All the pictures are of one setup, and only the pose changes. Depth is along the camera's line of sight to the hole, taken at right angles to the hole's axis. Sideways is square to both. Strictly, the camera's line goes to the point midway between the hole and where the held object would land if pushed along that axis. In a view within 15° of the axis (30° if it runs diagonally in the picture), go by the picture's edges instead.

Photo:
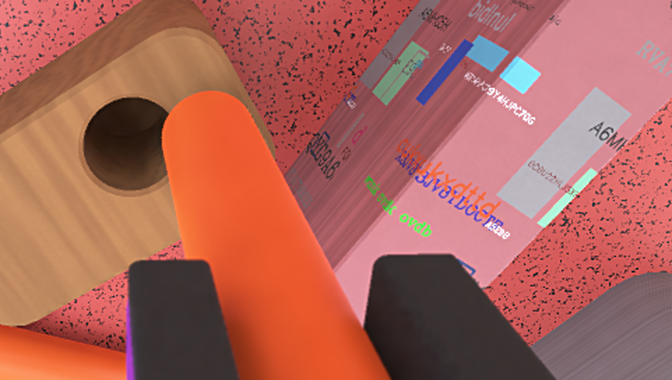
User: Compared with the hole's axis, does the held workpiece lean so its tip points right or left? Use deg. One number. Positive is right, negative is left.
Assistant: 0
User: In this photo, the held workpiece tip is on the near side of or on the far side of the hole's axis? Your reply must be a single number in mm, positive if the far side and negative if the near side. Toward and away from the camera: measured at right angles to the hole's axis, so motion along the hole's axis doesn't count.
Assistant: 0
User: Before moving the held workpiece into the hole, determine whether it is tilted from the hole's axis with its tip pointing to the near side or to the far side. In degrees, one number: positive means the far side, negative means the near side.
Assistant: 0
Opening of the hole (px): (131, 146)
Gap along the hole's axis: 7 mm

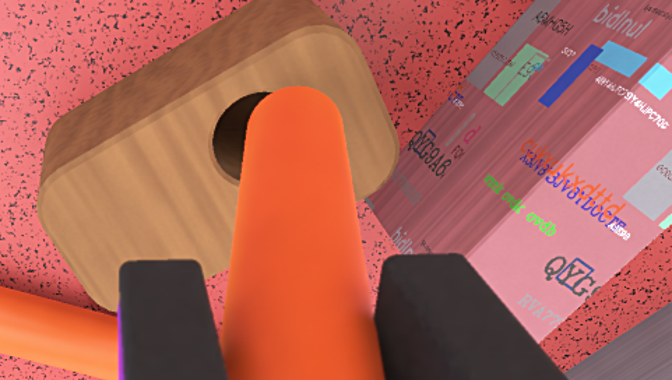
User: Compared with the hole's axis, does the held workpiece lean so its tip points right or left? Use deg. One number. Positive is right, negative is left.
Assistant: 9
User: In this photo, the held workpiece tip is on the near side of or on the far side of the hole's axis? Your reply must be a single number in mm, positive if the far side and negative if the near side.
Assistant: -3
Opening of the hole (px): (260, 140)
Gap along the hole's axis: 13 mm

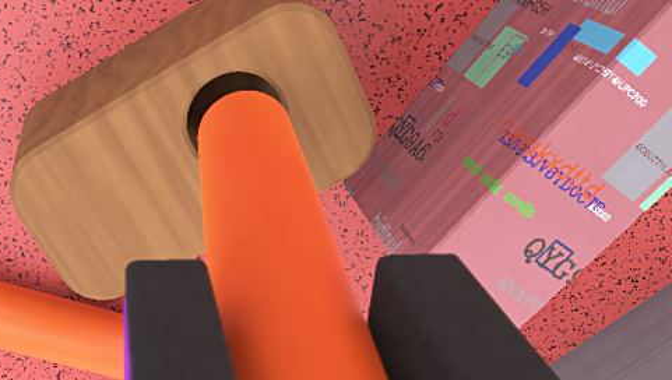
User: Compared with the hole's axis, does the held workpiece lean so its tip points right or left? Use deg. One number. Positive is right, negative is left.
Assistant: 4
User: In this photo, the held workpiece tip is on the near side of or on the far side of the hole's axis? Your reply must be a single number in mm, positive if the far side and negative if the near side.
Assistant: 0
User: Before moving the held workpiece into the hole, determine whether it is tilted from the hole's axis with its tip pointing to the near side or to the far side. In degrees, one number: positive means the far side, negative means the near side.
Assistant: 2
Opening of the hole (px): (235, 121)
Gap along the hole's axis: 11 mm

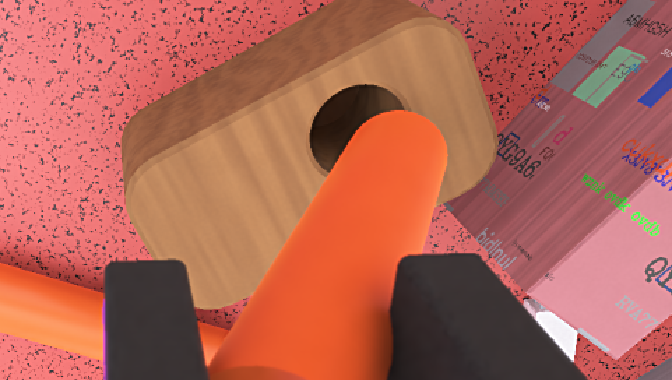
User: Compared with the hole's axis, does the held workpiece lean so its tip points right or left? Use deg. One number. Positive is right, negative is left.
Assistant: 24
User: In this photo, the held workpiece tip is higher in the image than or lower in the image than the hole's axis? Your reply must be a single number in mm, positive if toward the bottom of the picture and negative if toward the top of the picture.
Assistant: -1
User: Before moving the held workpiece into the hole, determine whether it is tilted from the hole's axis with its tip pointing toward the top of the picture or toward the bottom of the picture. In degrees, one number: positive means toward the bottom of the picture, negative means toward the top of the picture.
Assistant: 1
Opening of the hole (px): (359, 134)
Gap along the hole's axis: 17 mm

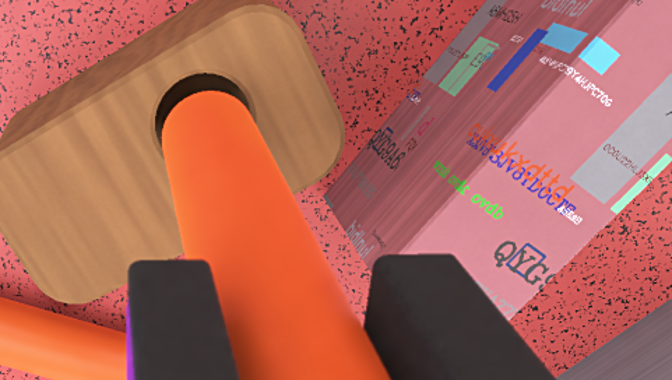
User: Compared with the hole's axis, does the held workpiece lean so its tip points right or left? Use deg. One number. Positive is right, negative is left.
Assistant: -2
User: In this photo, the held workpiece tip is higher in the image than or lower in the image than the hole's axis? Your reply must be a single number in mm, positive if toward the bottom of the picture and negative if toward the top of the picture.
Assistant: 0
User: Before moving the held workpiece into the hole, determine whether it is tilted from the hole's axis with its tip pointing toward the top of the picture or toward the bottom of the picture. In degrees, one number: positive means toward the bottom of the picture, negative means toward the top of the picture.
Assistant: -3
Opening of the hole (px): (203, 123)
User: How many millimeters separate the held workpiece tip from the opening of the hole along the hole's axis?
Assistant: Hard to tell from nearly end-on: roughly 0 to 17 mm. A look from the side would help.
